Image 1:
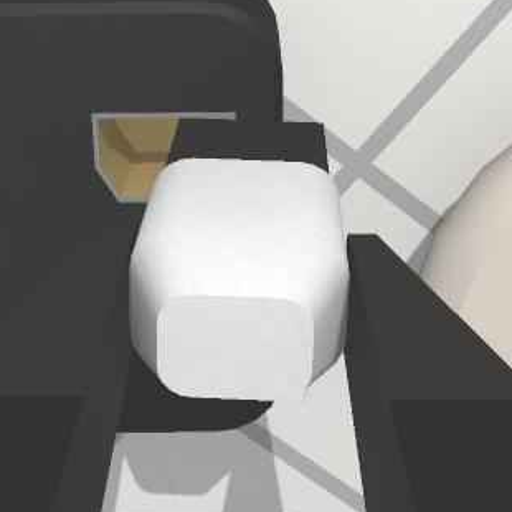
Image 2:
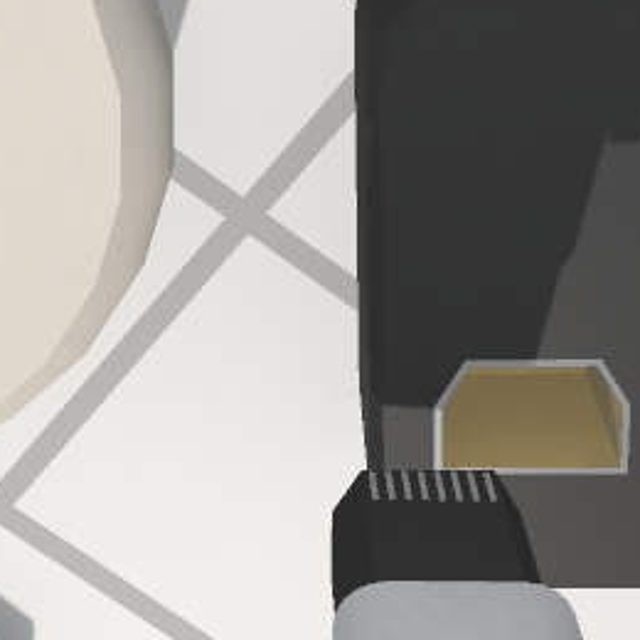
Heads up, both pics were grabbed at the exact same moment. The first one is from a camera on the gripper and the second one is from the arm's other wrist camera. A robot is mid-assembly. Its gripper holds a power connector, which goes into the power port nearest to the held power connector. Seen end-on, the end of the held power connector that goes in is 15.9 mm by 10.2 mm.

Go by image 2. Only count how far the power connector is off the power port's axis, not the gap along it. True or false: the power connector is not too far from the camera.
False
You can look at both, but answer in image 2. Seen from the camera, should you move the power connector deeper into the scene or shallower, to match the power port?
Shallower
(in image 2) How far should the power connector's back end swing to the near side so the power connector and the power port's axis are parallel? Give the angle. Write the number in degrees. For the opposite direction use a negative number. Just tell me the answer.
0
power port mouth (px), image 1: [165, 157]
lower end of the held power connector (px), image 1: [250, 162]
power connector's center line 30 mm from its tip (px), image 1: [237, 311]
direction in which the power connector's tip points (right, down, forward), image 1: [0.04, -0.29, 0.96]
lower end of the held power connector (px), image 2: [425, 520]
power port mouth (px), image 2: [531, 417]
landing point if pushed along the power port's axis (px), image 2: [415, 450]
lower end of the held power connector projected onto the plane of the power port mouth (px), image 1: [250, 131]
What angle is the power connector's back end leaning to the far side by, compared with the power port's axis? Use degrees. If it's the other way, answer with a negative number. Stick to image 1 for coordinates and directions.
1
